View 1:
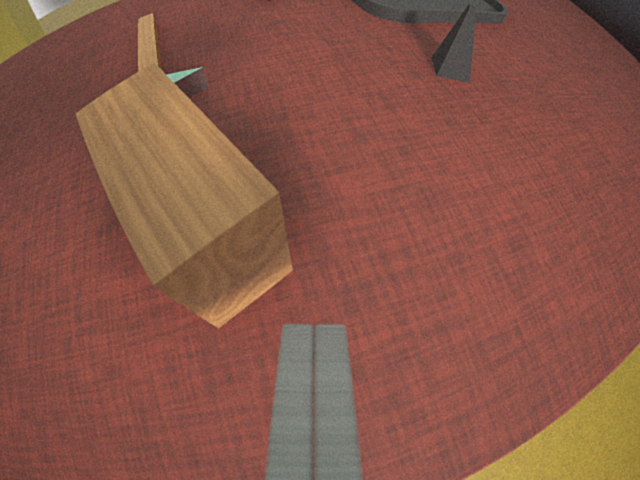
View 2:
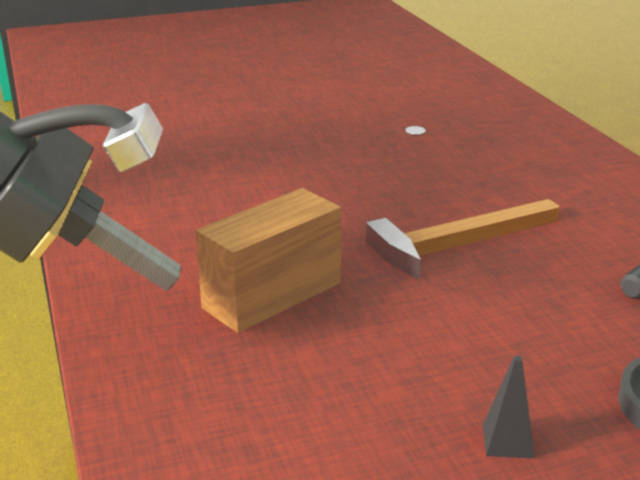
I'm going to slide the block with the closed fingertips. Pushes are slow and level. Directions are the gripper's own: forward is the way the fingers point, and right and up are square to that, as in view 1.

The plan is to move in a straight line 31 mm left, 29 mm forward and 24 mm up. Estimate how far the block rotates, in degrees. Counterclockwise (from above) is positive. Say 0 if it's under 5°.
0

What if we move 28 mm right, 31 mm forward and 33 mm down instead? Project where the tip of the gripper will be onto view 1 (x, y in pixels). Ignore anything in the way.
(375, 346)

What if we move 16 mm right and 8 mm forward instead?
(361, 323)
